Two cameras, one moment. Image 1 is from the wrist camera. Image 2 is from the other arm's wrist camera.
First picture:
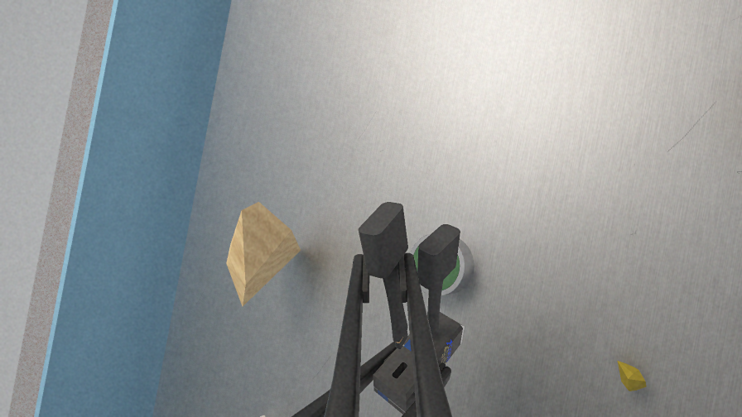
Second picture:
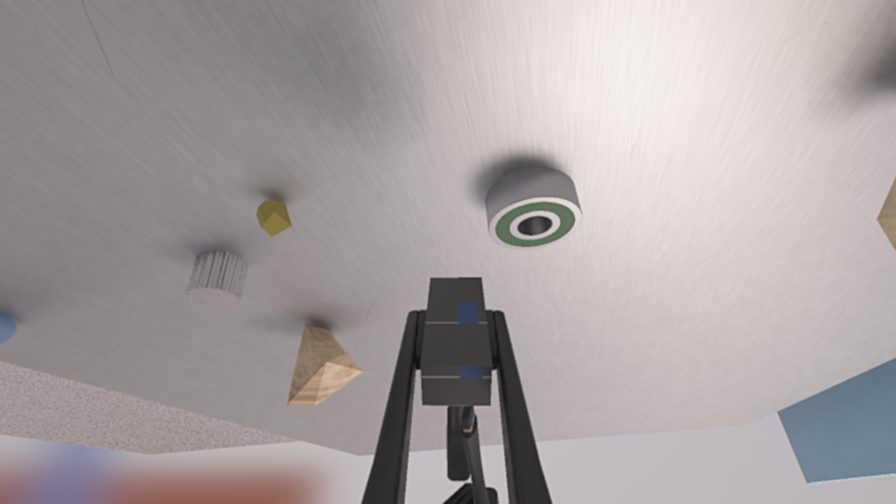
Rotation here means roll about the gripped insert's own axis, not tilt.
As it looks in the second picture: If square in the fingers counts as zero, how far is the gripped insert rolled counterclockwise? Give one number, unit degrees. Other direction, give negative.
29
